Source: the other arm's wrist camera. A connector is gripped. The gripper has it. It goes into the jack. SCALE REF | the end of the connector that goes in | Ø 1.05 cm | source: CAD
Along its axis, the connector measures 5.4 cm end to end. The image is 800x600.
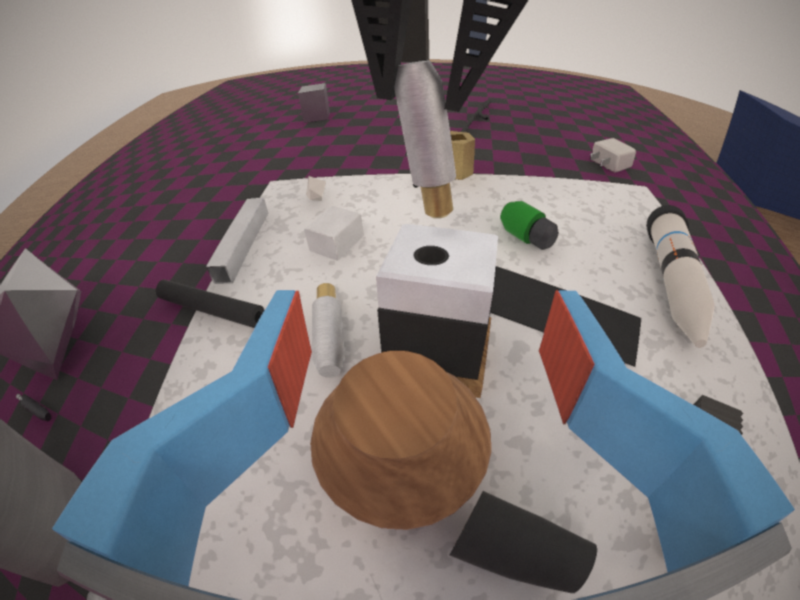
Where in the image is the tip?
(439, 214)
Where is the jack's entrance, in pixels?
(431, 255)
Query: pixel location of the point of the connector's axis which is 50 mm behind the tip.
(416, 76)
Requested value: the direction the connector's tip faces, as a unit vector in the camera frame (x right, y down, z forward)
[0.18, 0.77, 0.61]
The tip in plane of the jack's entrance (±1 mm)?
no
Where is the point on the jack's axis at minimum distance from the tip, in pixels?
(432, 214)
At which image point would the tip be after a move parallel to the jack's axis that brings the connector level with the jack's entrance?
(438, 254)
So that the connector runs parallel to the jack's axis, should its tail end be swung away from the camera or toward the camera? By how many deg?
toward, 2 deg
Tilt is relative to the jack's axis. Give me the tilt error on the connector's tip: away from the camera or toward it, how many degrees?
Toward the camera, 2°
